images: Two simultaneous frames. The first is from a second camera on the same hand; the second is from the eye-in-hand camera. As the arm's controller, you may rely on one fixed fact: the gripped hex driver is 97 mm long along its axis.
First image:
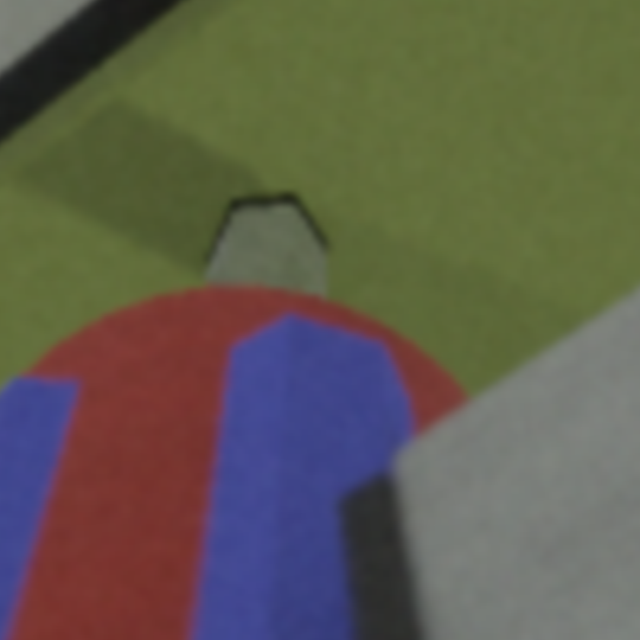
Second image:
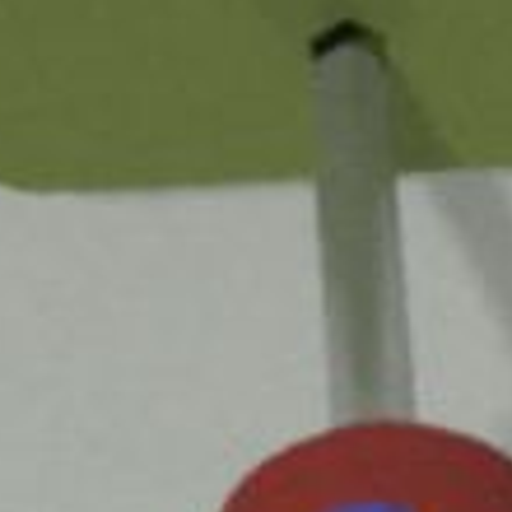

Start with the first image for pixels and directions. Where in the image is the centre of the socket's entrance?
(268, 251)
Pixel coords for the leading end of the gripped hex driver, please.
(268, 257)
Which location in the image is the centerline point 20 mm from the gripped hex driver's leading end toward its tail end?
(255, 381)
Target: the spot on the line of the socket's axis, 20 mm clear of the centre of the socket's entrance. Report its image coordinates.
(255, 374)
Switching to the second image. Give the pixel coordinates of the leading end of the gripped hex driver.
(347, 75)
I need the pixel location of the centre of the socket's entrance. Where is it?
(348, 57)
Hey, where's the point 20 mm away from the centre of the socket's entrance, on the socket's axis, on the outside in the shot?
(363, 252)
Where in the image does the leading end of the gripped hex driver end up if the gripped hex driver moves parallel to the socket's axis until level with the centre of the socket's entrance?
(346, 58)
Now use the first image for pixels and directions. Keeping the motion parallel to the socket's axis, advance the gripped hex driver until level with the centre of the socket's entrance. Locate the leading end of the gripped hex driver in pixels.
(269, 247)
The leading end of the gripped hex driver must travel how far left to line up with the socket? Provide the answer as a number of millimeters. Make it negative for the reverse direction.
0.0
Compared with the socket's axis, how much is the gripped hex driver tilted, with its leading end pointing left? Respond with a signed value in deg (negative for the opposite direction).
0
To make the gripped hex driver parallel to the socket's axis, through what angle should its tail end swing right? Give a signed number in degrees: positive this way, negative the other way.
0
